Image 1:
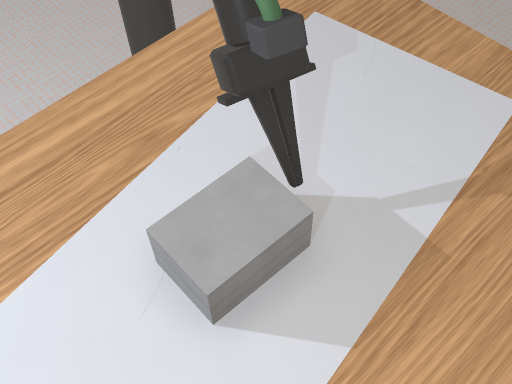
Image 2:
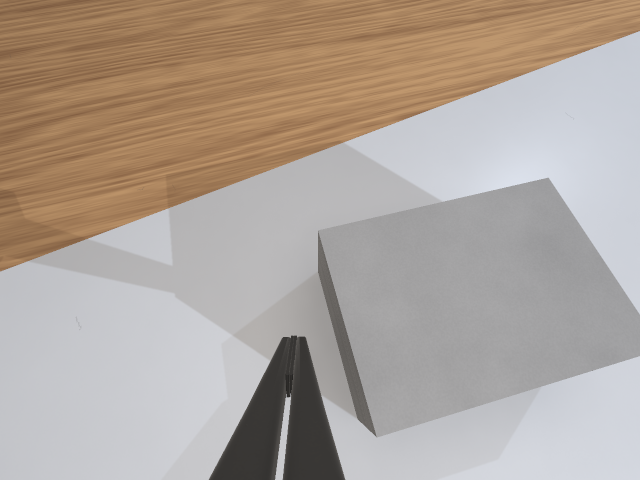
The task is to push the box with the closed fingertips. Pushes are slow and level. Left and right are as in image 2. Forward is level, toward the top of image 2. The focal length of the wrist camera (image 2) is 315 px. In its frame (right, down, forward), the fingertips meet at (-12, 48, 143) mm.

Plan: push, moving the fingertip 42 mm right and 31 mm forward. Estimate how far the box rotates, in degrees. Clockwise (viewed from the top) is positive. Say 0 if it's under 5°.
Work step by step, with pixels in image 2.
The push goes from (294, 344) to (381, 279).
In image 2, it goes mostly right.
The center of mass is at (450, 301).
The push's line passes above the center of mass.
Pushing right, above the center of mass, turns it clockwise.
Answer: 8
